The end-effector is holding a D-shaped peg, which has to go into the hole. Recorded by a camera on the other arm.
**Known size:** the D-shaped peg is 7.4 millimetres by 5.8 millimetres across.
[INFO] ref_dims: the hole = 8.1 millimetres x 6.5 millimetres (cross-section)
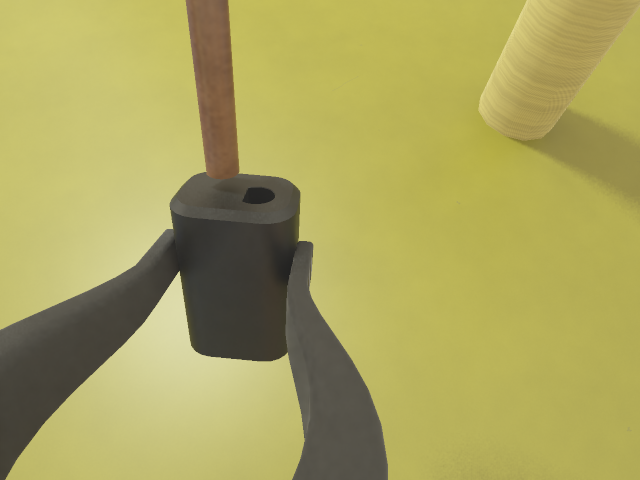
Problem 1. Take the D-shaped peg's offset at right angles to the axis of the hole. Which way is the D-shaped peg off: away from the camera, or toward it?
away
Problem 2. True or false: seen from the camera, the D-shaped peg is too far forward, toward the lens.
False
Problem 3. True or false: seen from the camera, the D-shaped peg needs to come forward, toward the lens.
True
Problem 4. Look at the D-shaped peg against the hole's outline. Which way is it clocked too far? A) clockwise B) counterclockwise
A
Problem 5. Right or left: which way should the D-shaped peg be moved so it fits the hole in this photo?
right
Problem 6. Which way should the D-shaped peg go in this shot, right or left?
It should go right.
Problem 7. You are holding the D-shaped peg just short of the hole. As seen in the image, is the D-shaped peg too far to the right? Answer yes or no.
No
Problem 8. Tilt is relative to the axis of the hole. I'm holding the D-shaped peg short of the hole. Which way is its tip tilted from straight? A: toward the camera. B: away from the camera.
B
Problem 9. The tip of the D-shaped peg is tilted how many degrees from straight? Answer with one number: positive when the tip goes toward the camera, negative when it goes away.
-5°
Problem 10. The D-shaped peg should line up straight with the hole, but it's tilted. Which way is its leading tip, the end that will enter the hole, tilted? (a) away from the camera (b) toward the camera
a
